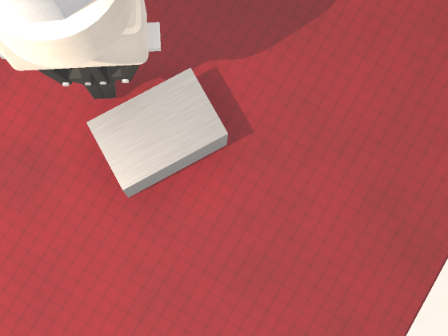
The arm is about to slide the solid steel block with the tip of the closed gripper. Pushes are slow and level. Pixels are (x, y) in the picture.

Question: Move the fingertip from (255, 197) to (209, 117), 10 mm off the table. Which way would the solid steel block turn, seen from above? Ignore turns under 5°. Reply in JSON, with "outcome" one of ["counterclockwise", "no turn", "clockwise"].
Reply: {"outcome": "counterclockwise"}
